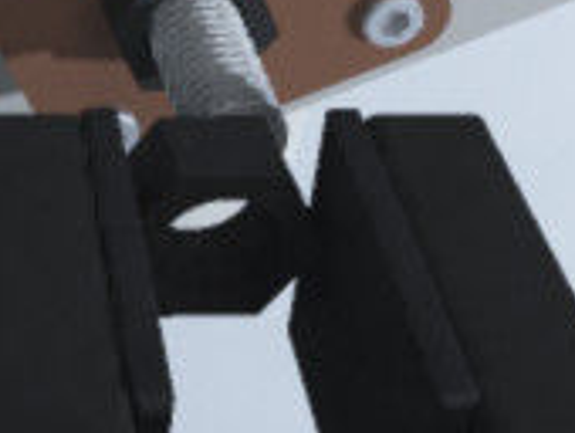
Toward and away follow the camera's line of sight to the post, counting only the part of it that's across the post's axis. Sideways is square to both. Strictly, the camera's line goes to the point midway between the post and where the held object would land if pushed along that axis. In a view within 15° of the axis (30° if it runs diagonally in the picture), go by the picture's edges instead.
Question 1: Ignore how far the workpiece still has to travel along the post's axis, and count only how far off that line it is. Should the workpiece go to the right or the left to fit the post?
It should go to the right.
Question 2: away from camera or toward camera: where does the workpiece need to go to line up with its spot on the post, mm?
away from camera, 3.2 mm
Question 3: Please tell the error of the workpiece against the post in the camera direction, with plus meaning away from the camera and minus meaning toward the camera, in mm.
-3.2 mm
